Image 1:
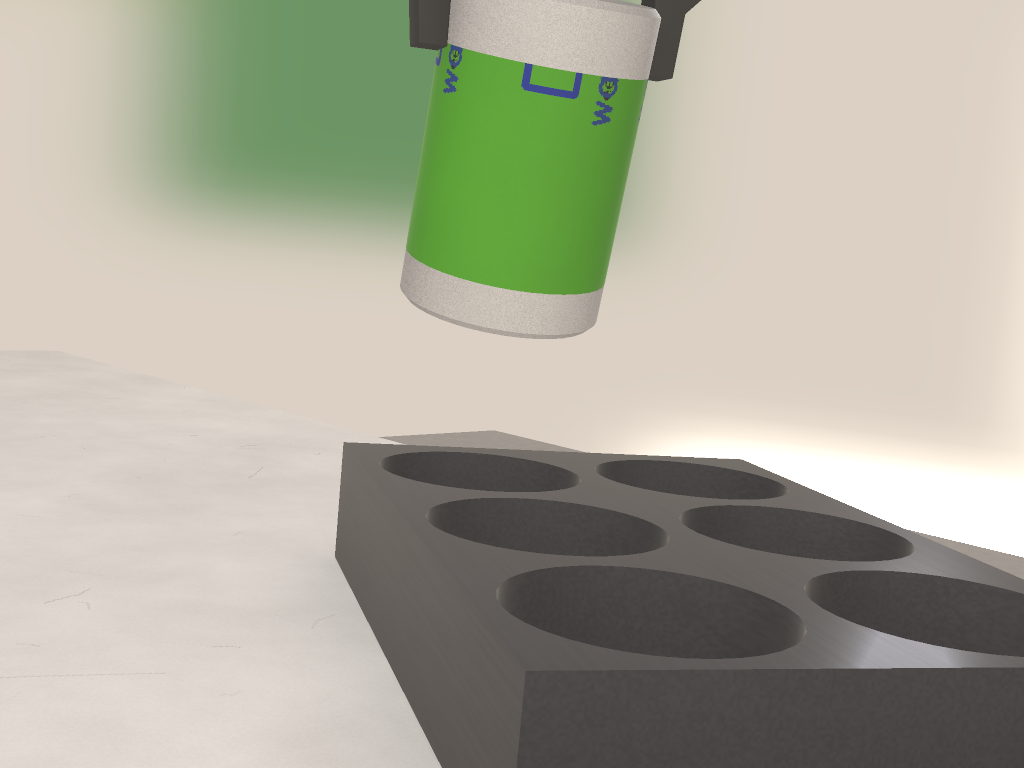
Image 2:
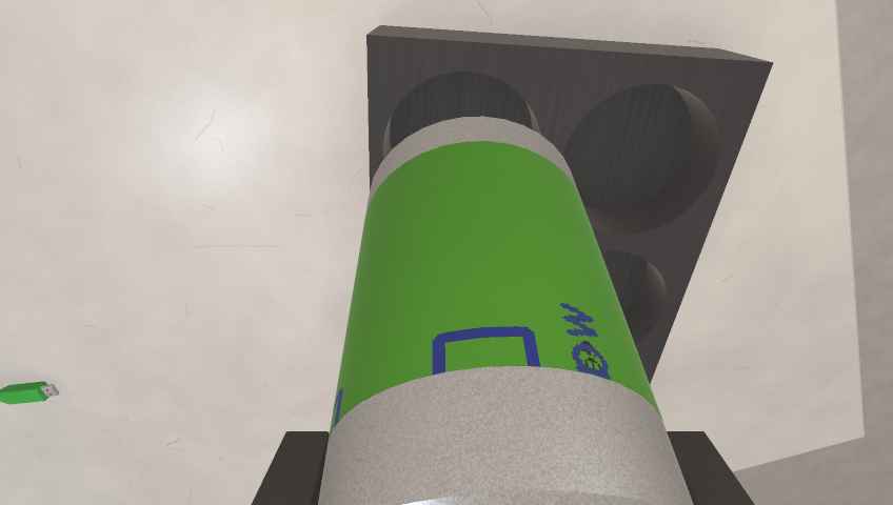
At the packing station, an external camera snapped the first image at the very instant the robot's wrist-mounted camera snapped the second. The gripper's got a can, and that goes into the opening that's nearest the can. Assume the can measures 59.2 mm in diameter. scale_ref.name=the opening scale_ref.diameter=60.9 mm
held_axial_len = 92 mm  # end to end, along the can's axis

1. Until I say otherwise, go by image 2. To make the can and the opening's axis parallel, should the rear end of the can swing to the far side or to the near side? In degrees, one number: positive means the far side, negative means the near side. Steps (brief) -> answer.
Leading end at (471, 205)
50 mm back along its center line: (484, 348)
If it were straight, that would be at (482, 308)
The difference has a component of 43.9 px to the far side
At about 3.73 px/mm, that's 43.9 / 3.73 = 11.8 mm
Its rear end leans asin(11.8 / 50) = 14° that way, so its leading end points to the near side
Answer: -14
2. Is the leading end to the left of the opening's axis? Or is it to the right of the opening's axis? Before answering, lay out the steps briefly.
Leading end at (471, 205), opening at (462, 154)
Gap along the axis ≈ 49.2 mm
Pushed straight in, it lands at (465, 152)
Its miss has a component of 3.3 px right
Scale that way ≈ 2.61 px/mm
Offset = 3.3 / 2.61 = 1.3 mm
Answer: Right
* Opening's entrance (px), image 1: (480, 470)
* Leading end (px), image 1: (497, 307)
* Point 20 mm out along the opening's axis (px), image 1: (486, 404)
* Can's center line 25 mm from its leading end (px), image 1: (512, 226)
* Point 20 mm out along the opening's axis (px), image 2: (463, 173)
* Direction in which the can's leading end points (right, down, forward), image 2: [-0.02, -0.69, 0.72]
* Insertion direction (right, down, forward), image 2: [0.00, -0.50, 0.87]
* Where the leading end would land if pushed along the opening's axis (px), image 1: (483, 469)
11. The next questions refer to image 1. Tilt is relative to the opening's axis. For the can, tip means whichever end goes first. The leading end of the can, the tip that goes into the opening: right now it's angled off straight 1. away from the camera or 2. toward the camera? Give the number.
1
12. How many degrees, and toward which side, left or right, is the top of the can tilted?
5 degrees, right
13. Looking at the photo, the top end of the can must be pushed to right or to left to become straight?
left
